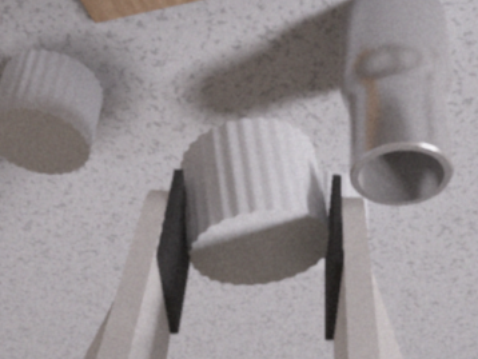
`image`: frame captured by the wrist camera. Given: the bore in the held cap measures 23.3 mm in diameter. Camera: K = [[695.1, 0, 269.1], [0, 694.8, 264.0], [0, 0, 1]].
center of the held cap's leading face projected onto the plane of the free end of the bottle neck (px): [249, 146]
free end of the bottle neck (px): [401, 177]
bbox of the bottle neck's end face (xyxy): [351, 145, 451, 206]
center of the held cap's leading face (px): [247, 163]
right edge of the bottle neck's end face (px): [451, 177]
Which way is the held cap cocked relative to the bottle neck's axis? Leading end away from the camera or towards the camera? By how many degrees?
towards, 2 degrees
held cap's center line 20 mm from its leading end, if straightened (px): [240, 246]
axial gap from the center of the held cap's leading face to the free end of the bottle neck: 4.4 mm
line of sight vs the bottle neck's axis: 52 degrees
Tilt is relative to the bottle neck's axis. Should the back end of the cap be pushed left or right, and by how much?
Left, 11°
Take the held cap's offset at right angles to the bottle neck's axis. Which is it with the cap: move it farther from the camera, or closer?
Move it farther from the camera, 10.2 mm.
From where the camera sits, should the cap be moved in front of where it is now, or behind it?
behind
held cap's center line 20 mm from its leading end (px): [260, 246]
